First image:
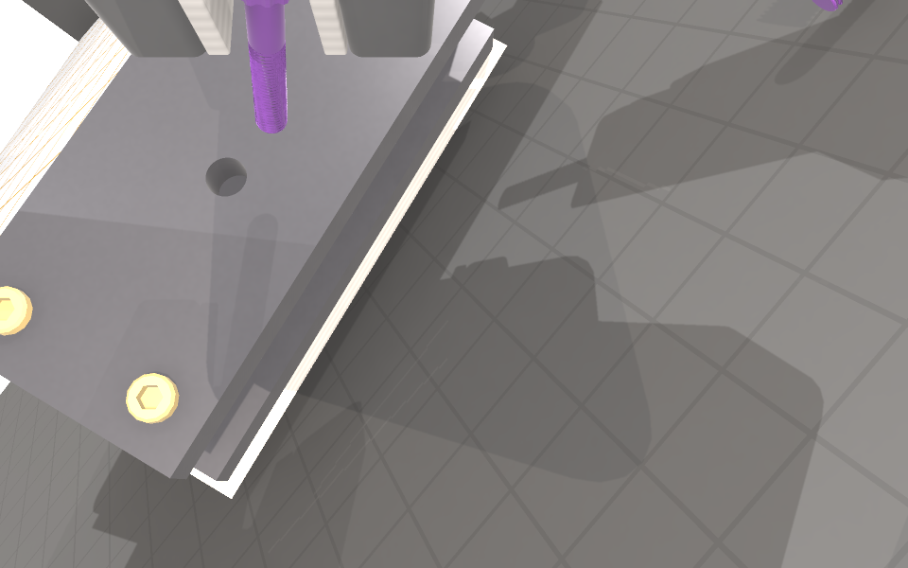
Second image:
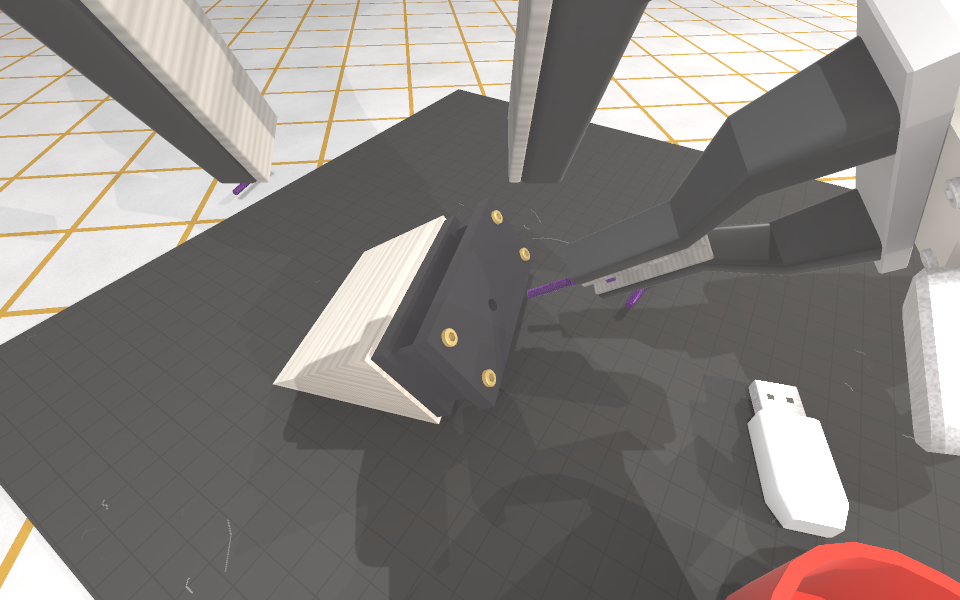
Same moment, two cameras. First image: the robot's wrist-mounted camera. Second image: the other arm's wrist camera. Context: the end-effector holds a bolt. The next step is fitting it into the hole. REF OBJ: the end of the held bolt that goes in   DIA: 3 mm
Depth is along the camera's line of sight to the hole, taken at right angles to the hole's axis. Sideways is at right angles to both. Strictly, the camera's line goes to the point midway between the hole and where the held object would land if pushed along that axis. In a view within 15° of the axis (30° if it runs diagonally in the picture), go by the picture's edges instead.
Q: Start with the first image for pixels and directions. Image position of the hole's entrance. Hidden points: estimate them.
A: (226, 176)
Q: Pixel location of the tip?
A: (271, 120)
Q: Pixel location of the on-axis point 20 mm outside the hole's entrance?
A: (162, 87)
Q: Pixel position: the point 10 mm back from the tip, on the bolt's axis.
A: (268, 63)
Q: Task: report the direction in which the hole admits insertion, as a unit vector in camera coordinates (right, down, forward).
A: [0.00, 0.24, 0.97]
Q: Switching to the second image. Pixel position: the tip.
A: (528, 294)
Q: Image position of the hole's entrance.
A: (492, 304)
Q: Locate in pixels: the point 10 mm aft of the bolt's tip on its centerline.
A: (559, 284)
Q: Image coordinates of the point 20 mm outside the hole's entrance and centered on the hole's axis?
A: (550, 284)
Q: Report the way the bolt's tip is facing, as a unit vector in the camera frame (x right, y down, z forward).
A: [-0.87, 0.29, 0.41]
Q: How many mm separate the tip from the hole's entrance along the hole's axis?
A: 8.9 mm
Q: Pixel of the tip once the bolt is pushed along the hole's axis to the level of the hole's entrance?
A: (504, 302)
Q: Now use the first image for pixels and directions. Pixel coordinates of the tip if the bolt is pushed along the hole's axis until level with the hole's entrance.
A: (289, 156)
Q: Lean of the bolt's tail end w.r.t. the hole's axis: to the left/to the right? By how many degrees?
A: 10 degrees right
